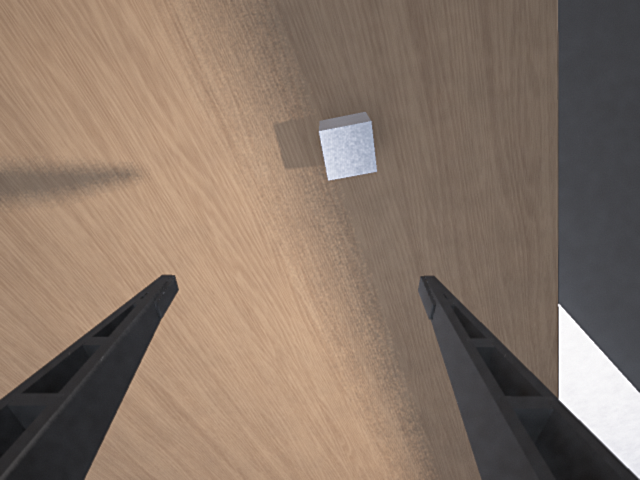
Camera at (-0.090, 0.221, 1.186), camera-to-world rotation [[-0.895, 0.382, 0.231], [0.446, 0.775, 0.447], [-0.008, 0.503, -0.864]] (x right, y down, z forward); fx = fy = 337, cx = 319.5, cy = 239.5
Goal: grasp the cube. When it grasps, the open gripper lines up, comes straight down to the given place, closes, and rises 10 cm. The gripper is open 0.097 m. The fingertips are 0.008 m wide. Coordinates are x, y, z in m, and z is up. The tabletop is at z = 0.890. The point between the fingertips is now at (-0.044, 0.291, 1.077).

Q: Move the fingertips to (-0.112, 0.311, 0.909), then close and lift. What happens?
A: A finger hits the cube on the way in.

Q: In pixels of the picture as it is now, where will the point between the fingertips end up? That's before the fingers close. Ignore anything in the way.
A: (396, 144)

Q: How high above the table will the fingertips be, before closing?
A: 0.019 m

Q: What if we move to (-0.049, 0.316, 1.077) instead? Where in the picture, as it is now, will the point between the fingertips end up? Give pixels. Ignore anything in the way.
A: (335, 319)

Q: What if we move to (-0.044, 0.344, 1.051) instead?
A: (347, 323)
